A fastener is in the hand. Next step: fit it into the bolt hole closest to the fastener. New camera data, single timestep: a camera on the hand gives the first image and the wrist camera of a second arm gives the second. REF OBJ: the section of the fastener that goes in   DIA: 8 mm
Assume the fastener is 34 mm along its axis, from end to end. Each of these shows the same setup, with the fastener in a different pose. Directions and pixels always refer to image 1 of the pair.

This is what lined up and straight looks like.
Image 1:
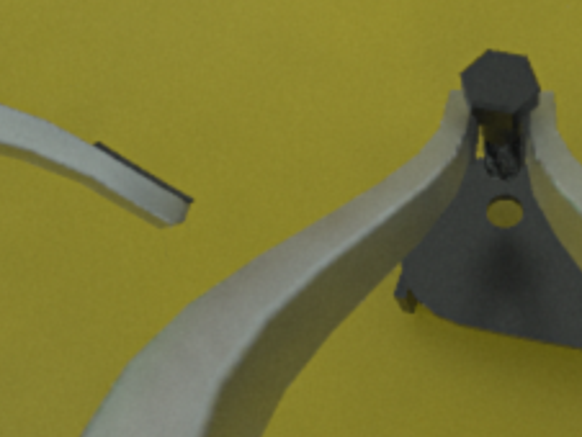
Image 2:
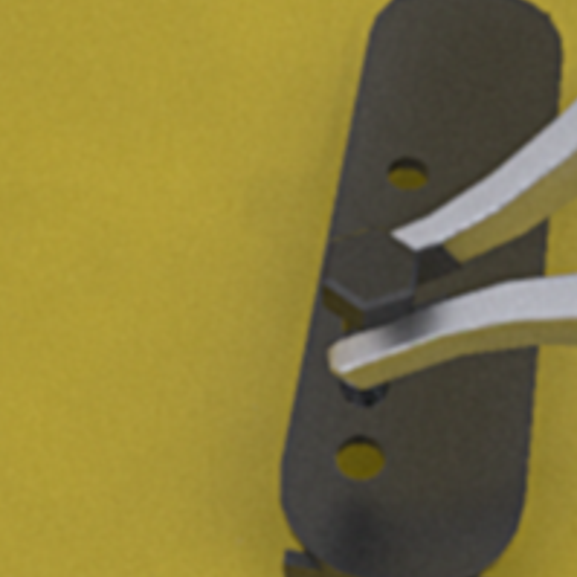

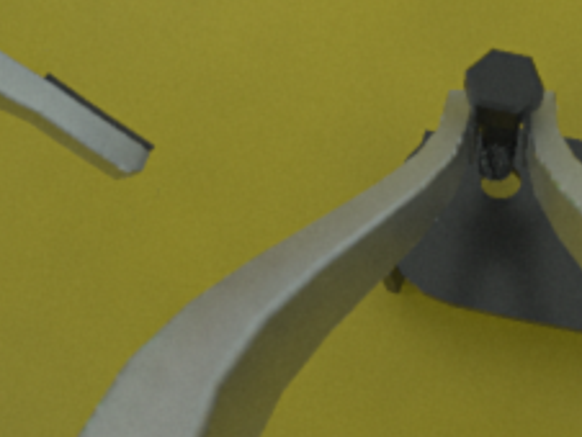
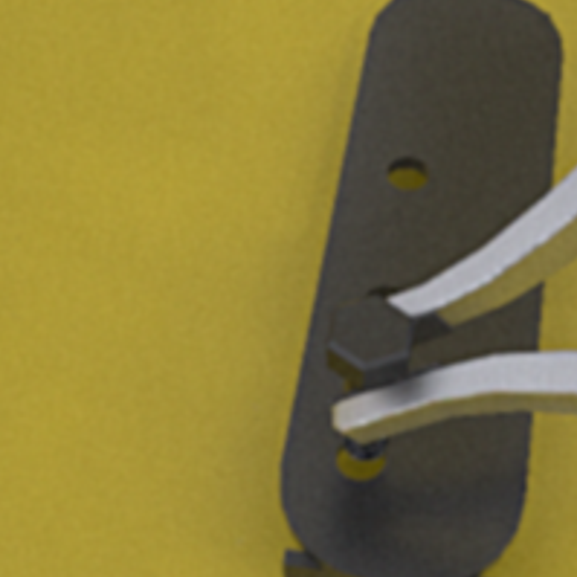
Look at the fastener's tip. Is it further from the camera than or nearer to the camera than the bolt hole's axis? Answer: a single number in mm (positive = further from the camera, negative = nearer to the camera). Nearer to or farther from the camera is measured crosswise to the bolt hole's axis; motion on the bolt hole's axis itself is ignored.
-0.5

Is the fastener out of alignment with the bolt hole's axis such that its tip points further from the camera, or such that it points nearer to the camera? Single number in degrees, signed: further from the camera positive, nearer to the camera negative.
-0.1
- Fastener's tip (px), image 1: (495, 166)
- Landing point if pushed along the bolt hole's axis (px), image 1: (495, 182)

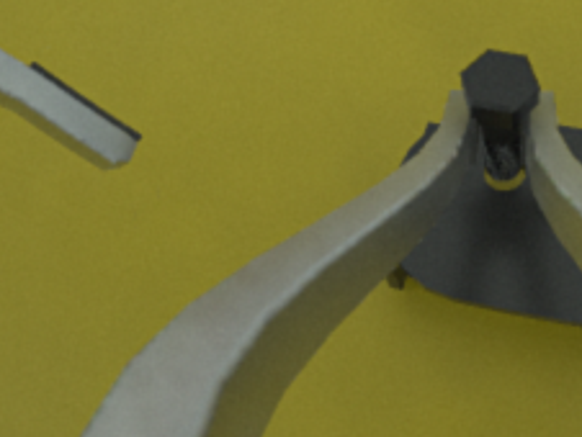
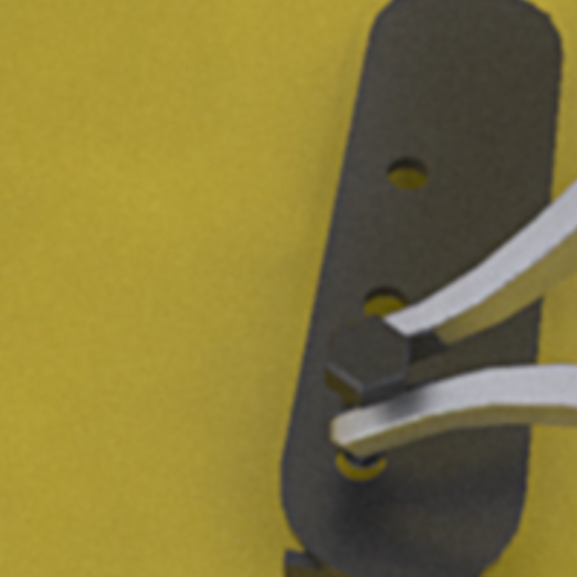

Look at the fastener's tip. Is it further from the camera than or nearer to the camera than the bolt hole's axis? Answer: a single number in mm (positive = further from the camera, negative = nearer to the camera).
-0.4

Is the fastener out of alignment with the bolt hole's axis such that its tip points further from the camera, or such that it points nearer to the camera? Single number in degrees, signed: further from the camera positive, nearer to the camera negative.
-0.3
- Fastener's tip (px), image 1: (503, 166)
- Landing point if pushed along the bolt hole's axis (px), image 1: (503, 173)
